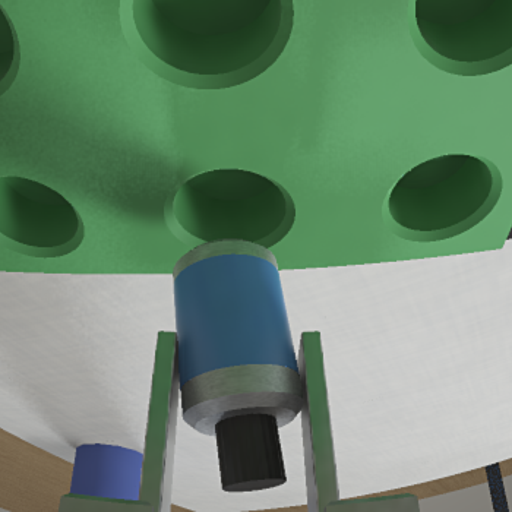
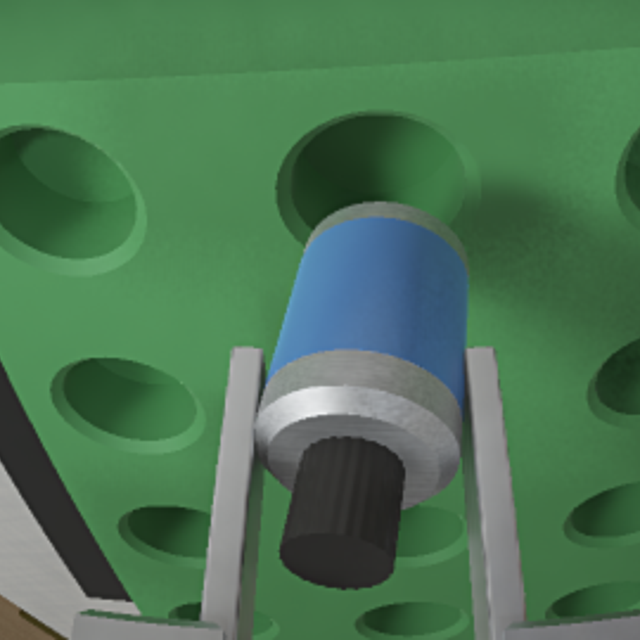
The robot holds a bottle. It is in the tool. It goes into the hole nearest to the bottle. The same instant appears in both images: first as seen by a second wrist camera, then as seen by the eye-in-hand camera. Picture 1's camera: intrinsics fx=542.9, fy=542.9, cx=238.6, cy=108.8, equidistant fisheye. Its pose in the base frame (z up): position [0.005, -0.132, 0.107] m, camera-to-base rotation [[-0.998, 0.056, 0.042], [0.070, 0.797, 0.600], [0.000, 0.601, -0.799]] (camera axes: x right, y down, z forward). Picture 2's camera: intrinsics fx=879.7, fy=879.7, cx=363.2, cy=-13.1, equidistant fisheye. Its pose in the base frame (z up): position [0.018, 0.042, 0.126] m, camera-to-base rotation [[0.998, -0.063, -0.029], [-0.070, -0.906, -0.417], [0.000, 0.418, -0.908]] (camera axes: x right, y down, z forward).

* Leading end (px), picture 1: (224,263)
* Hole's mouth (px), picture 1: (229,216)
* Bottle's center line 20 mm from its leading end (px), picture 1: (235,347)
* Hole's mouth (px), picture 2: (378,196)
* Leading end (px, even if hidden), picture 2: (387,258)
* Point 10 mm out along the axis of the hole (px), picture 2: (379,240)
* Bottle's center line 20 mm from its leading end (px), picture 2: (370,364)
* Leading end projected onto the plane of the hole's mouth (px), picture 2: (385,196)
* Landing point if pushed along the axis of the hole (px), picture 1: (225,215)

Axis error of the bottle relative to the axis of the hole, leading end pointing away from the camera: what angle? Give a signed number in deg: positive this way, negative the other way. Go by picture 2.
3

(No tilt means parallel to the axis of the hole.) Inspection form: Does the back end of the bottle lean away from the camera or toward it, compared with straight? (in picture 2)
The back end leans 3° toward the camera.

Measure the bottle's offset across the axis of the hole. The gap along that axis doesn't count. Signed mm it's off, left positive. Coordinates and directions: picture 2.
-1.0 mm

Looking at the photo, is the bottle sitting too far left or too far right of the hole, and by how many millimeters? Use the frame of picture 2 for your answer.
Too far right, 1.0 mm

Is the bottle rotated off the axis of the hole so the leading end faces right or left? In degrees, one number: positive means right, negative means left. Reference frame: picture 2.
7

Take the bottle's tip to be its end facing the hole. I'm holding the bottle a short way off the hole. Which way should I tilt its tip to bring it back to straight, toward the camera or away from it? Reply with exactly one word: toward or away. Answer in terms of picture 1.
away

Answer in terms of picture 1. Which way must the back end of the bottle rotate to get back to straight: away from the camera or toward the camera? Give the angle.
Toward the camera, 3°
